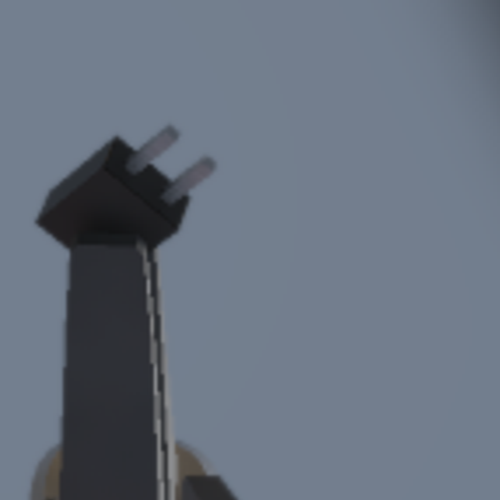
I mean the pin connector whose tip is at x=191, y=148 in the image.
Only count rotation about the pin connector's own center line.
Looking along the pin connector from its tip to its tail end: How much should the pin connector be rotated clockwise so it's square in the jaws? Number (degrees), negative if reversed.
-13
